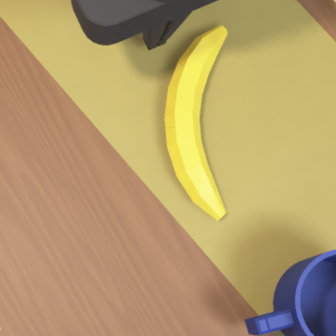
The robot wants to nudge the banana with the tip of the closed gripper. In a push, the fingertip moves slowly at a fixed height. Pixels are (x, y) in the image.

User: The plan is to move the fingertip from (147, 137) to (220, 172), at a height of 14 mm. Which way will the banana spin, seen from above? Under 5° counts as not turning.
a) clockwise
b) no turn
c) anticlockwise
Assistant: c
